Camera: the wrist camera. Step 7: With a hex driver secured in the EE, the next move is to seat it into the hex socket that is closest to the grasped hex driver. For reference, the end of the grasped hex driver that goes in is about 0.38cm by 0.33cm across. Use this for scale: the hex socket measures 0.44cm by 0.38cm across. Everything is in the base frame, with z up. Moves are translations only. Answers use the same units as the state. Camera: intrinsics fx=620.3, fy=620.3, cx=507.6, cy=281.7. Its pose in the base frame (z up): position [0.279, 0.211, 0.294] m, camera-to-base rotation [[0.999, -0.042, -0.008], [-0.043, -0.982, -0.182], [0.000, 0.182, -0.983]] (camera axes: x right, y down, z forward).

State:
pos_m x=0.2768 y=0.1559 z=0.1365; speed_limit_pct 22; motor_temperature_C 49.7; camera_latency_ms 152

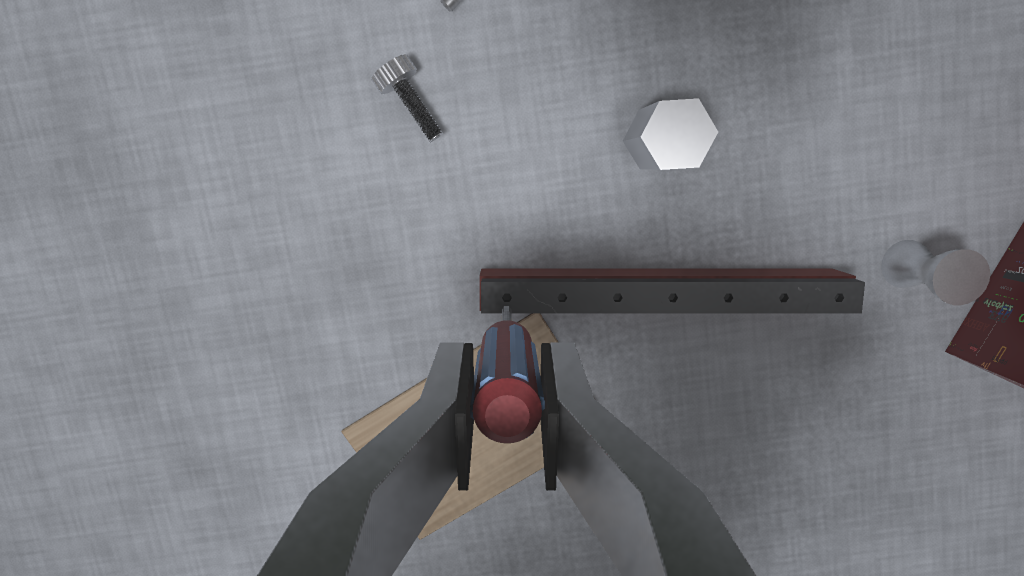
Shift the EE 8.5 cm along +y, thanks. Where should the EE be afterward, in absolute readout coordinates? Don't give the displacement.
x=0.2768 y=0.2409 z=0.1365
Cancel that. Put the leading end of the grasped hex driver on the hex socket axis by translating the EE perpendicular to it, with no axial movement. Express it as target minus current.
x=0.0001 y=0.0000 z=0.0000
